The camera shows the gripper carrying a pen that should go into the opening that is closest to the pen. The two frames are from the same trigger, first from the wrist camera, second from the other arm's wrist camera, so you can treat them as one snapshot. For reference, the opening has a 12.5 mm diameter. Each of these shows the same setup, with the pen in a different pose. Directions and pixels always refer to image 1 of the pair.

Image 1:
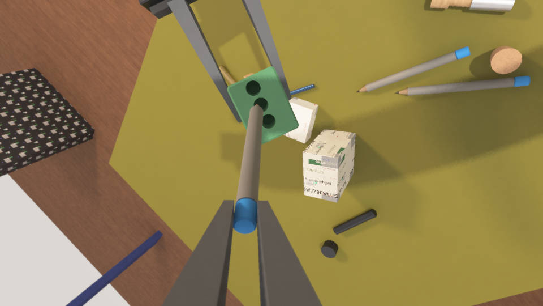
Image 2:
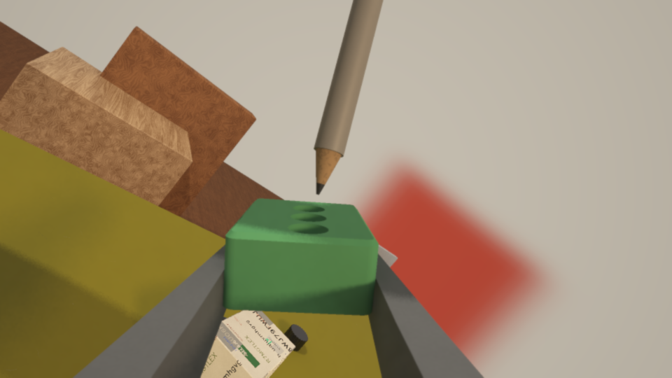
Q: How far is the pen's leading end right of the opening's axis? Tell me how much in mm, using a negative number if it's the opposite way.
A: -3.3
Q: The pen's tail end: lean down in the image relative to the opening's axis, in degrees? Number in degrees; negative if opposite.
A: 17.3
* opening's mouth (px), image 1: [260, 105]
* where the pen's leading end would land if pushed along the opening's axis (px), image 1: [257, 103]
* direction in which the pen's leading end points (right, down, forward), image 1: [0.00, -0.53, 0.85]

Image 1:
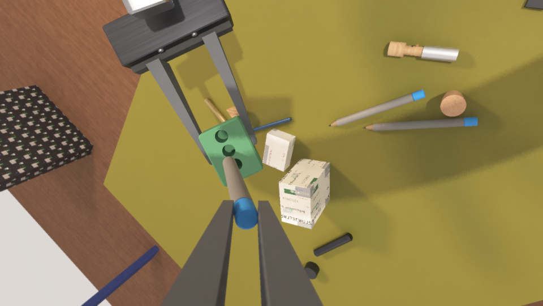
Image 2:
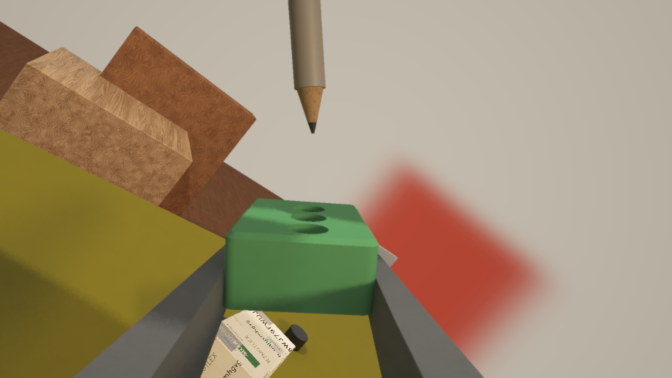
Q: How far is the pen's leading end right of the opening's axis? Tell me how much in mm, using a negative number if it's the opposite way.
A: 1.3
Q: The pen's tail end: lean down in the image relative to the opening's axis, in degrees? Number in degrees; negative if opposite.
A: -2.6
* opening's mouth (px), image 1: [228, 150]
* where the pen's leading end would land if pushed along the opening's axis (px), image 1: [230, 152]
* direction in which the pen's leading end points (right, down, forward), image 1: [-0.20, -0.17, 0.96]

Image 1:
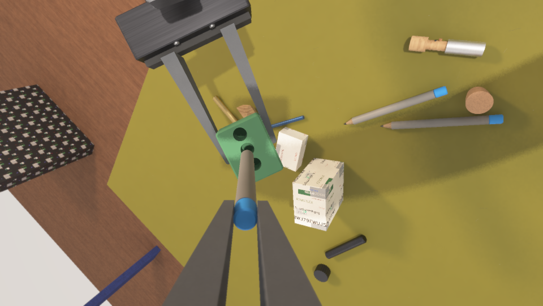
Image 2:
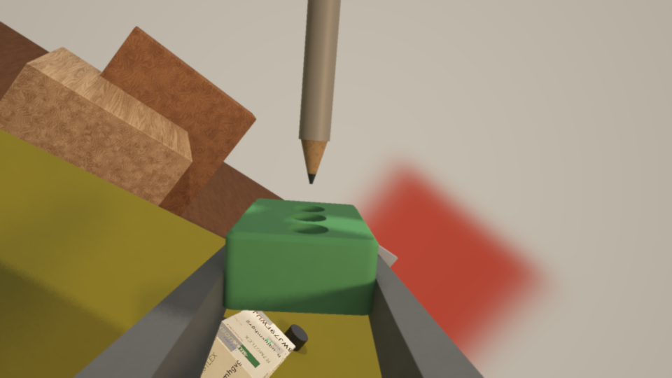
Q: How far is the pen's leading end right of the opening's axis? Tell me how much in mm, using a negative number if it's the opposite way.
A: 0.0
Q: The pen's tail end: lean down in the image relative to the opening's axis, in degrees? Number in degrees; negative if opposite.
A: 0.0
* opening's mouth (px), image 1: [247, 149]
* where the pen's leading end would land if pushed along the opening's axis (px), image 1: [247, 149]
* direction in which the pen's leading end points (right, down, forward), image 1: [-0.07, -0.22, 0.97]
